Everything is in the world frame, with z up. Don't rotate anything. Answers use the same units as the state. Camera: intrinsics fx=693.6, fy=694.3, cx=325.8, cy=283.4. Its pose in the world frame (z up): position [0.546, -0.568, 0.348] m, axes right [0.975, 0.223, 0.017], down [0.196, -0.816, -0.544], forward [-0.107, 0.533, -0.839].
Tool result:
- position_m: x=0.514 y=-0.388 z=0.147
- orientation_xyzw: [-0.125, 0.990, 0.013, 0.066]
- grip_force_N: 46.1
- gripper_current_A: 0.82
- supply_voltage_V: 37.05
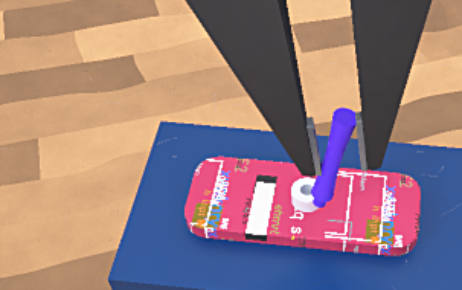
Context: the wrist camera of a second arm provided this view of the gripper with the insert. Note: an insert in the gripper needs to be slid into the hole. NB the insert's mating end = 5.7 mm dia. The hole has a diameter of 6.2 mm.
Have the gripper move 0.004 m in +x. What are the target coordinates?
x=0.518 y=-0.388 z=0.147
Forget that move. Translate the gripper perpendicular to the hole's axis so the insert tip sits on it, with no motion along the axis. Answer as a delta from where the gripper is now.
x=-0.007 y=0.009 z=0.000
